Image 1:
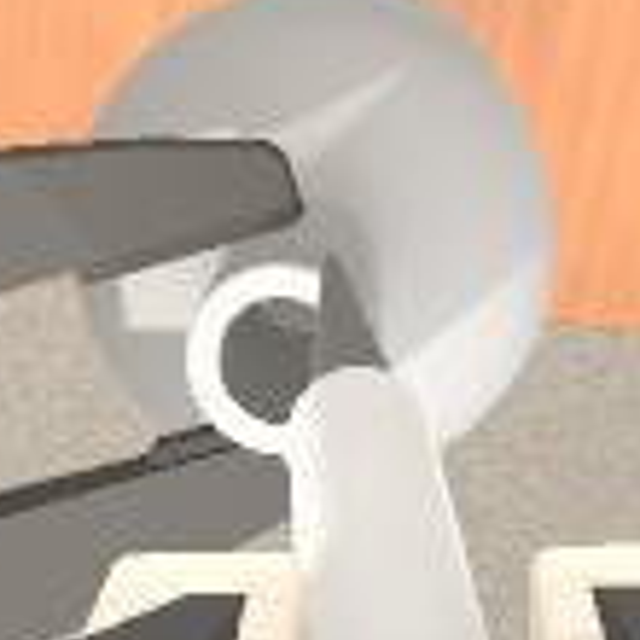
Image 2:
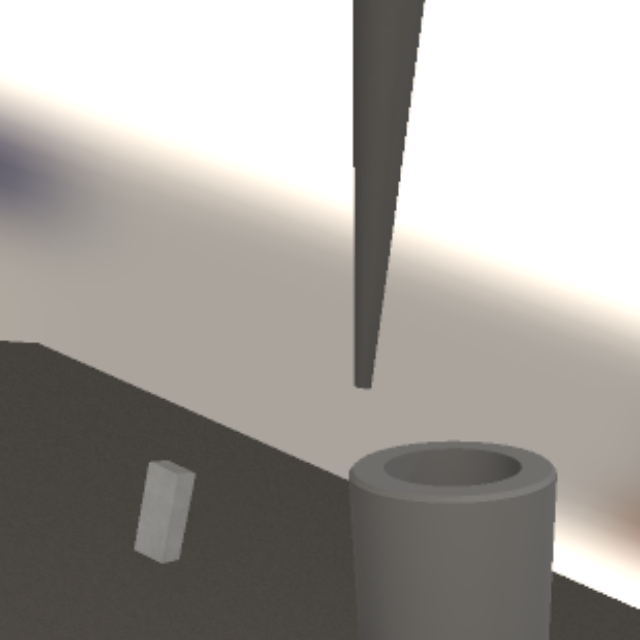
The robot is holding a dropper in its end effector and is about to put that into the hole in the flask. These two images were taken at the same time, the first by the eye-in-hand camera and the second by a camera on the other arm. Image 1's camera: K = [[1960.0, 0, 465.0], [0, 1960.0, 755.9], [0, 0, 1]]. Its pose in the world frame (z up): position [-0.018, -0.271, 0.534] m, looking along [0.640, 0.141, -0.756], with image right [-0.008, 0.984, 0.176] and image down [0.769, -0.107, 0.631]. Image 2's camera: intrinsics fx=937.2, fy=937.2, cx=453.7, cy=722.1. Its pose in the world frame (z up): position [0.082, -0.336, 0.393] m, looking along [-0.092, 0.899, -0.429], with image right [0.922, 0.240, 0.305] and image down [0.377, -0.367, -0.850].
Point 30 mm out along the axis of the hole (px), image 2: (450, 14)
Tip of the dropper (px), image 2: (362, 387)
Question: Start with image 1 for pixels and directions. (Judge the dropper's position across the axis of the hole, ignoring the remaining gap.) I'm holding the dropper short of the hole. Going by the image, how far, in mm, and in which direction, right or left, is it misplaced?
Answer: 4.8 mm, right
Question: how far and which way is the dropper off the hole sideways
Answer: 4.8 mm right
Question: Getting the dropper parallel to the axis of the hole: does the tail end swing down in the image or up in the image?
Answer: Up
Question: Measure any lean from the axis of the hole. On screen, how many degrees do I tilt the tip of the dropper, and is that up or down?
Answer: 5.9°, down
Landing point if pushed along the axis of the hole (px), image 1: (333, 252)
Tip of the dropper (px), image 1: (331, 261)
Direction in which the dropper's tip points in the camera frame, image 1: [-0.10, -0.49, 0.87]
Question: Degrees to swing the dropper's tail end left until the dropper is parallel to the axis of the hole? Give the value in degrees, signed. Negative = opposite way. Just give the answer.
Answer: 4.3
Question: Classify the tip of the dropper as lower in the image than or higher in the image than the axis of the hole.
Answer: Higher
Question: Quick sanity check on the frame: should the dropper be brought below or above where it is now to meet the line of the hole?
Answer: Below
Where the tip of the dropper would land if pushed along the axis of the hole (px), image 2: (365, 444)
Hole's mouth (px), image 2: (452, 466)
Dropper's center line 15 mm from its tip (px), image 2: (376, 189)
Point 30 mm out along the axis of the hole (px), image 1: (258, 446)
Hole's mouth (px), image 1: (281, 361)
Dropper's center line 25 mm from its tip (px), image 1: (346, 352)
